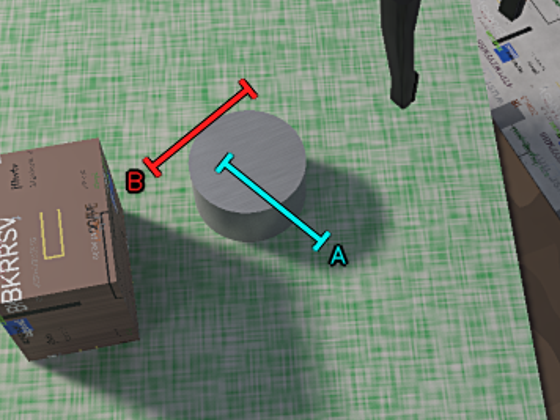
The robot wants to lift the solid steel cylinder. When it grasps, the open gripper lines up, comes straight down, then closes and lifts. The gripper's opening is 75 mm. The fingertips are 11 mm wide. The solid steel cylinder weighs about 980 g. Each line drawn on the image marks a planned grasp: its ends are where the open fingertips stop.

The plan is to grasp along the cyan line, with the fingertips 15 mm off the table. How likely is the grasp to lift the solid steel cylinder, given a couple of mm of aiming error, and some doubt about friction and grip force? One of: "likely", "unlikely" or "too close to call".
unlikely
